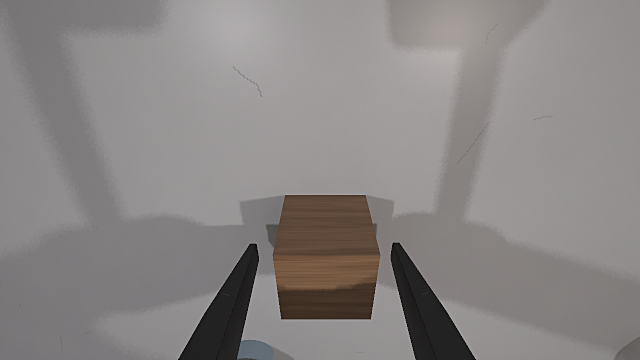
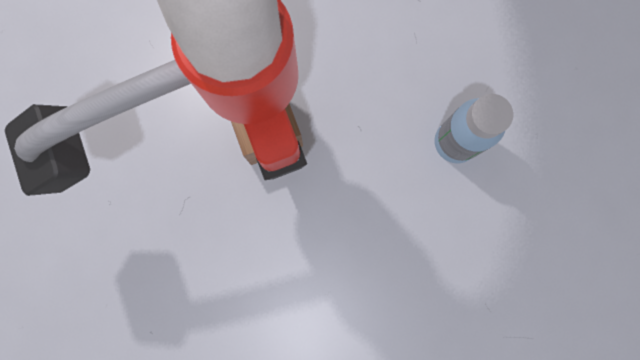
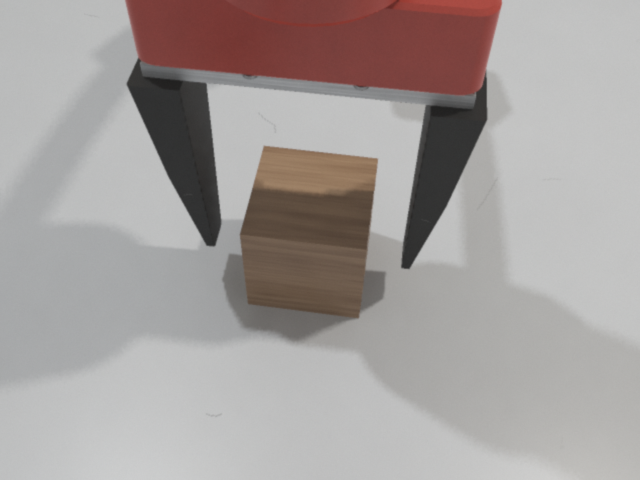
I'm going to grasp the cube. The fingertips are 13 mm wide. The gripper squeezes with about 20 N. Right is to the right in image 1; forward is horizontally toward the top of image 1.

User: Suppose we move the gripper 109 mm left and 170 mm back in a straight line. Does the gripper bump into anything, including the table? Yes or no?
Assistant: Yes
